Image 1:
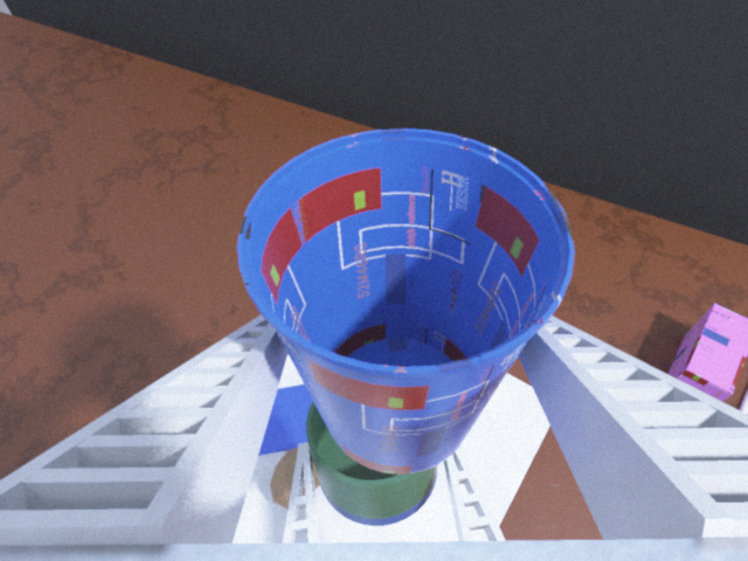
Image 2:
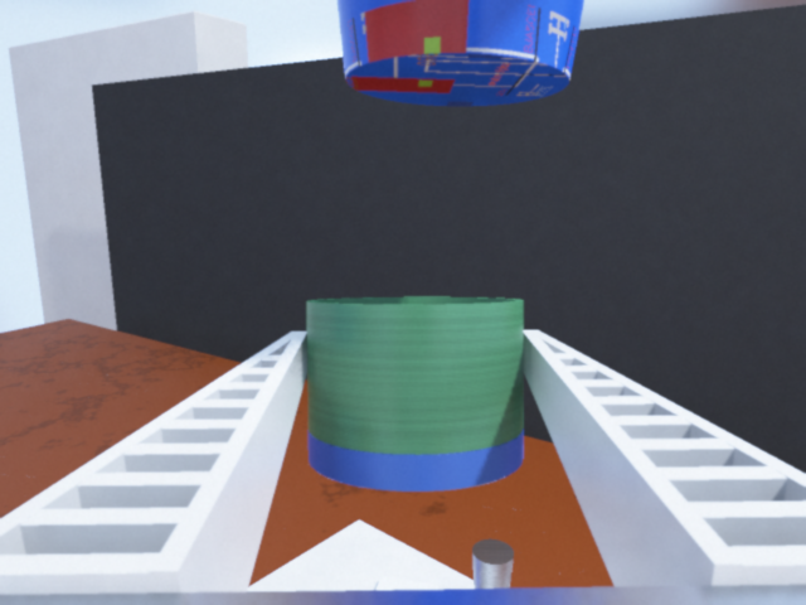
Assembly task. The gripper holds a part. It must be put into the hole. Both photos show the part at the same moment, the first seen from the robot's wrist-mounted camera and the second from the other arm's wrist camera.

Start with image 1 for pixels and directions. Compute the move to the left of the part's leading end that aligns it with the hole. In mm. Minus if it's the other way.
11
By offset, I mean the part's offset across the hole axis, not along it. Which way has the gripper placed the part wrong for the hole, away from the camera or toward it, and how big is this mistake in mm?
Toward the camera, 24 mm.
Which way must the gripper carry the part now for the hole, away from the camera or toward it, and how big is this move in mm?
Away from the camera, 24 mm.
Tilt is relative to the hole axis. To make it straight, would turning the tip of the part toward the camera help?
Yes
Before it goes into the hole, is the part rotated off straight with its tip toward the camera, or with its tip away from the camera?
It's rotated with its tip away from the camera.
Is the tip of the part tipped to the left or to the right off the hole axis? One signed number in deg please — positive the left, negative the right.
2
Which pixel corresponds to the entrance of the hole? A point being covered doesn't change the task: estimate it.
[372, 420]
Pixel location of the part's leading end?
[398, 400]
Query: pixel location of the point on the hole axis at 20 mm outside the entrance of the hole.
[369, 396]
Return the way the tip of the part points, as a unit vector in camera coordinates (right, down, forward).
[0.02, 0.64, 0.77]
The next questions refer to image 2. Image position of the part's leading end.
[455, 84]
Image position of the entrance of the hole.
[414, 300]
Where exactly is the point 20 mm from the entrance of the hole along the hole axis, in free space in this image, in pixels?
[414, 230]
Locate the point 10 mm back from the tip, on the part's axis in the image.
[457, 41]
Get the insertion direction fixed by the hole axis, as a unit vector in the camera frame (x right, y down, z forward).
[0.00, 1.00, 0.04]
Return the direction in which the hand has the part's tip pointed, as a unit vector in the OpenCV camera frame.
[-0.03, 0.99, 0.12]
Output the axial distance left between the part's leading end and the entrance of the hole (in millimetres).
54
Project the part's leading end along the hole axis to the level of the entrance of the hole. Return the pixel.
[456, 303]
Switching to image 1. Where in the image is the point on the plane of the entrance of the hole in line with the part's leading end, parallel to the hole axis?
[401, 468]
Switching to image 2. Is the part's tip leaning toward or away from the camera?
It's leaning away from the camera.
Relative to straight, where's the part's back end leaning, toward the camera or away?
It's leaning toward the camera.
